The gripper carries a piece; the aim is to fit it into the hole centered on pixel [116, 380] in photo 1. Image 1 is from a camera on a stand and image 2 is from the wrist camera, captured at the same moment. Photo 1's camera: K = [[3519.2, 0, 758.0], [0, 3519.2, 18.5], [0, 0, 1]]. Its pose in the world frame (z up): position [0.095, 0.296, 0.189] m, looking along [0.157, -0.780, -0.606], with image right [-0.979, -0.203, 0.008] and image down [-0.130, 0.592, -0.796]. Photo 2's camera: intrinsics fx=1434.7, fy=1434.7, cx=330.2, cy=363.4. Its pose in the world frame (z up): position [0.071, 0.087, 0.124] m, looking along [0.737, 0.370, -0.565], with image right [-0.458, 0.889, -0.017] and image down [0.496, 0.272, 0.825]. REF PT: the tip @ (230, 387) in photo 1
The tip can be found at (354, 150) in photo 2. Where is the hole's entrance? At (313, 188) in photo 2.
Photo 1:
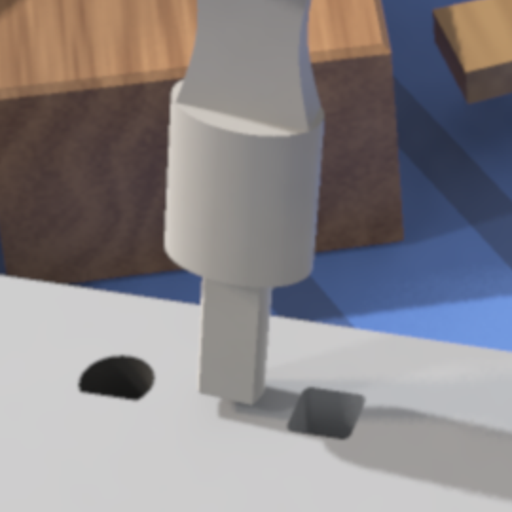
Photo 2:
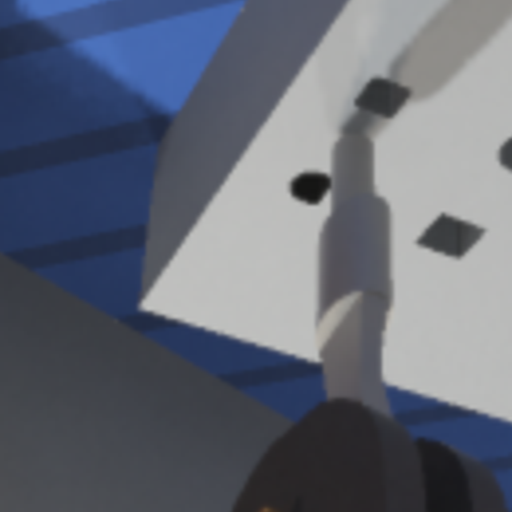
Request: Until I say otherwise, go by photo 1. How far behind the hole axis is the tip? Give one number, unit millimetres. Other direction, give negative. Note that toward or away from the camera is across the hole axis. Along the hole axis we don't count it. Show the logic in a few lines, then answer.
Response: Photo 1: tip at (230, 387), hole at (116, 380)
Photo 2: tip at (354, 150), hole at (313, 188)
Let g be the gap along the axis, d the offset away from photo 1's camera, and s the offset to the right in photo 1
s ≈ 7.4 mm
In photo 1 it looks -1.6 mm out along the axis: 0.74 g + 0.67 d - 0.01 s = -1.6
In photo 2 it looks 3.9 mm across the axis (right is positive): -1.0 d + 0.02 s = 3.9
Solving: g = 1.3 mm, d = -3.8 mm
Answer: -3.8
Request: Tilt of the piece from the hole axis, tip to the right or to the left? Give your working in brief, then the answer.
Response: Tip at (230, 387)
30 mm back along its center line: (252, 24)
If it were straight, that would be at (190, 30)
The difference has a component of 62.6 px to the right
At about 16.41 px/mm, that's 62.6 / 16.41 = 3.8 mm
Its back end leans asin(3.8 / 30) = 7° that way, so its tip points to the left
Answer: left
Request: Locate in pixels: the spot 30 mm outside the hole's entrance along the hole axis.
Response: (67, 27)
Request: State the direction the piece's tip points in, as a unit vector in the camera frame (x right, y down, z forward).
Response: [-0.13, 0.81, 0.58]
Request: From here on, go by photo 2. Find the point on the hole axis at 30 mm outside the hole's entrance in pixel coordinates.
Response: (305, 436)
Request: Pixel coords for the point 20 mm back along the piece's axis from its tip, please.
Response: (354, 295)
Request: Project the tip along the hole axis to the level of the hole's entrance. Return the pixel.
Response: (354, 139)
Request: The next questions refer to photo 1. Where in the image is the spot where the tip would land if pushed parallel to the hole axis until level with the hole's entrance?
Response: (232, 402)
